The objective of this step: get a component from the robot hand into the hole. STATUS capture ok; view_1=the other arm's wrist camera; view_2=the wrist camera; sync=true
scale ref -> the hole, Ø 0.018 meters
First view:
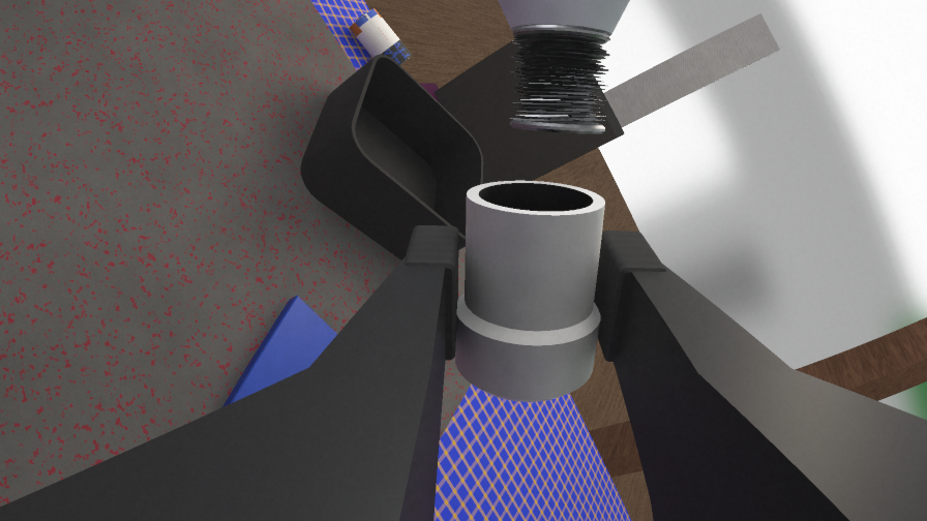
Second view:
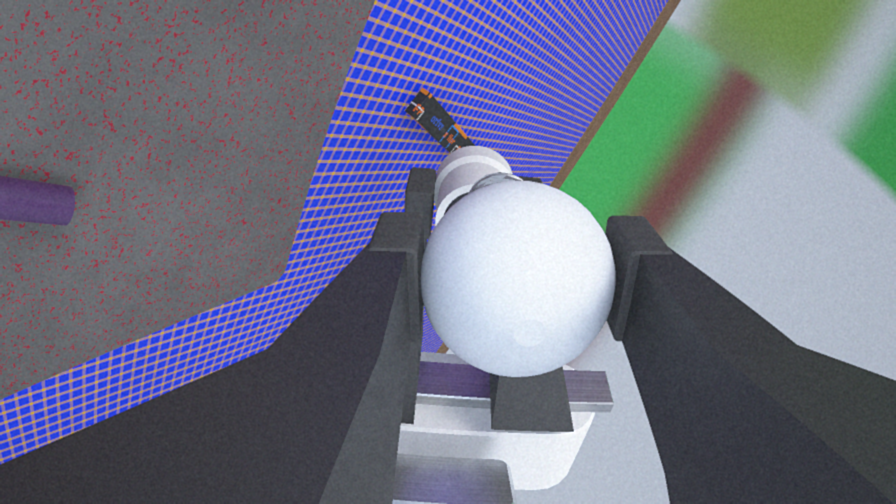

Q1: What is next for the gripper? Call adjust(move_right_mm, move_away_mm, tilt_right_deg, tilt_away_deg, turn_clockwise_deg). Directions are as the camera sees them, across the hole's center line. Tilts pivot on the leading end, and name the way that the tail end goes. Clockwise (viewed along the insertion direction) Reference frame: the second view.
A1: adjust(-6.3, 8.4, -1, 3, 0)
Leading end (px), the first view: [557, 129]
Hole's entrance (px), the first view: [536, 195]
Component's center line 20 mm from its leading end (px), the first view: [561, 14]
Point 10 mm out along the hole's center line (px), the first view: [539, 132]
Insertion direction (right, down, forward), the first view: [-0.01, 0.93, 0.38]
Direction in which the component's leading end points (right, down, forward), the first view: [-0.02, 0.95, 0.33]
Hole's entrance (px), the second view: [476, 223]
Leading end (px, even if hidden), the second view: [500, 204]
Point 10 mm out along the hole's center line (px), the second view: [478, 240]
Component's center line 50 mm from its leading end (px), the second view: [527, 319]
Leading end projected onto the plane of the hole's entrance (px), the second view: [497, 190]
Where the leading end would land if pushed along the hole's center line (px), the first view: [554, 183]
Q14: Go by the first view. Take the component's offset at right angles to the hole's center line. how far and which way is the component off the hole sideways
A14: 2.9 mm right
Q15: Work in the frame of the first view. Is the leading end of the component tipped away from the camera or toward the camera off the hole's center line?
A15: Toward
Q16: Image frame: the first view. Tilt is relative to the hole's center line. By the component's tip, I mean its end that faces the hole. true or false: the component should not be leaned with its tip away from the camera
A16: false
